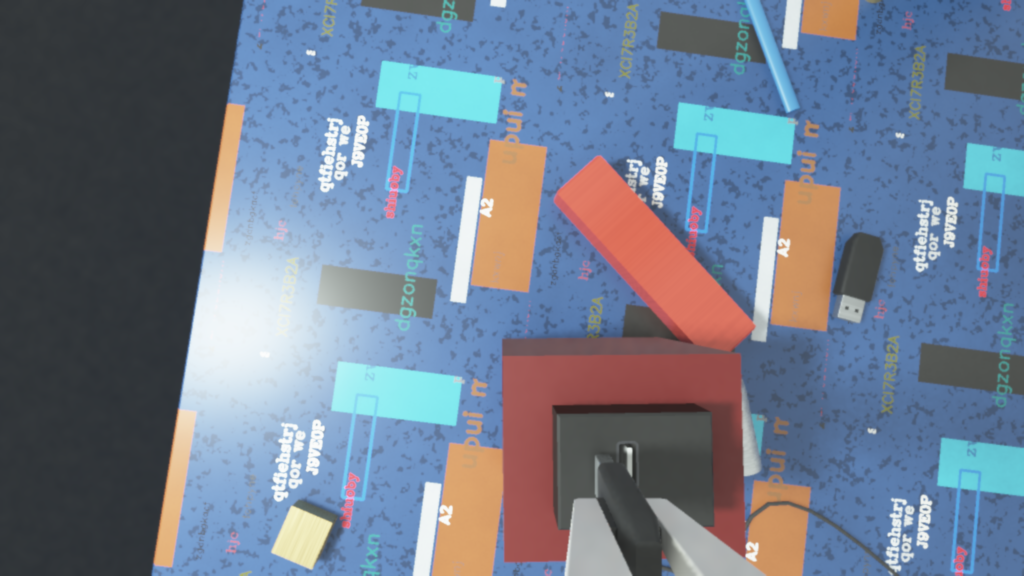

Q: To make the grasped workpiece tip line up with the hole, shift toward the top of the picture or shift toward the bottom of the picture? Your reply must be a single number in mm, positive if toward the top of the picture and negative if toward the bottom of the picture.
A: +2.2
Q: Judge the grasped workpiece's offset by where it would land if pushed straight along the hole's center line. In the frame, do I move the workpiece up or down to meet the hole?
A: up
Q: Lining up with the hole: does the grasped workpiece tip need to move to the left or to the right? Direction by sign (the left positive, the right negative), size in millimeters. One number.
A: -8.1
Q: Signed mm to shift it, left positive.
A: -8.1 mm
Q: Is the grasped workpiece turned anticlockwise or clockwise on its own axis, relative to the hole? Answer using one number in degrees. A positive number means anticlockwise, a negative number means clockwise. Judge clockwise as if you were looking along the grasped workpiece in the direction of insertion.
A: 0
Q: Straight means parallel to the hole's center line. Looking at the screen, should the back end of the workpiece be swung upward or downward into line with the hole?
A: upward
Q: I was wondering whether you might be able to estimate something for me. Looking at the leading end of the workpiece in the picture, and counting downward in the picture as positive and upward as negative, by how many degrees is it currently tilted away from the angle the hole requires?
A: -2°
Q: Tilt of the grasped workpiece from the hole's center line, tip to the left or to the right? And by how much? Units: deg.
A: right, 1 deg
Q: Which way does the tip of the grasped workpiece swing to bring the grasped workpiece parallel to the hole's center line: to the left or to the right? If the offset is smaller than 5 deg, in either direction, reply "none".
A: none
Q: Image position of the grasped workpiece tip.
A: (602, 474)
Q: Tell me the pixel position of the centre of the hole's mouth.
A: (627, 464)
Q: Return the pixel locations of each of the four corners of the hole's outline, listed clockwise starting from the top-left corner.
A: (618, 443), (635, 443), (636, 485), (619, 486)
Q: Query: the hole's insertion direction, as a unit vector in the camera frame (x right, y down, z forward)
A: [-0.03, 0.04, 1.00]
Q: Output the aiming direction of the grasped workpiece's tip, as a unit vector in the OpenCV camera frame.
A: [0.00, 0.00, 1.00]
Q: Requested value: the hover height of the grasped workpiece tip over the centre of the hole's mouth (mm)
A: 1.4 mm
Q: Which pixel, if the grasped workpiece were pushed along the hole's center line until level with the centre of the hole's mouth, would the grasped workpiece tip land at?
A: (601, 472)
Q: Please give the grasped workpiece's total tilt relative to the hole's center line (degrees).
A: 3 deg
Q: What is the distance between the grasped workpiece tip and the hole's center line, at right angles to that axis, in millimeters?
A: 8.4 mm
